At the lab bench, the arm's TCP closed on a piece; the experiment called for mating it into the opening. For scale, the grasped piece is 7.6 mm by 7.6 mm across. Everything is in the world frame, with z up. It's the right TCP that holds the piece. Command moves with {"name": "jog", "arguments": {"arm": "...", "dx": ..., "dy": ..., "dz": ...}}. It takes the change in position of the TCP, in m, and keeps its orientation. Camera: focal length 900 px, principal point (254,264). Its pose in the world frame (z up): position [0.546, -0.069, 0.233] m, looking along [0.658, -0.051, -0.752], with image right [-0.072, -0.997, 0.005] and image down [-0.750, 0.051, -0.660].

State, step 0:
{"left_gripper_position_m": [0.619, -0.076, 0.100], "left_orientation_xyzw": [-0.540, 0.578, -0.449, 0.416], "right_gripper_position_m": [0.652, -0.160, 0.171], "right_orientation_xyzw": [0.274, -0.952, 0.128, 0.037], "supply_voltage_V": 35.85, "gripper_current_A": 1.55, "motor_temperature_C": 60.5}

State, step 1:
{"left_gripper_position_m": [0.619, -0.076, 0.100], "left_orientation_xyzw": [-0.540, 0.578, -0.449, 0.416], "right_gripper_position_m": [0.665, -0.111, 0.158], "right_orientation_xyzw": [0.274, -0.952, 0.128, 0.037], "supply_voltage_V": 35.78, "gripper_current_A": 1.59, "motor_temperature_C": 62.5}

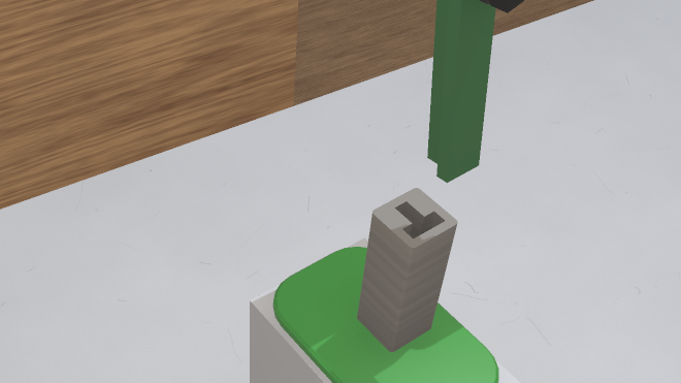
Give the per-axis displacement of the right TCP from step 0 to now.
[0.013, 0.049, -0.013]
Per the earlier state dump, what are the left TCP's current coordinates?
[0.619, -0.076, 0.100]
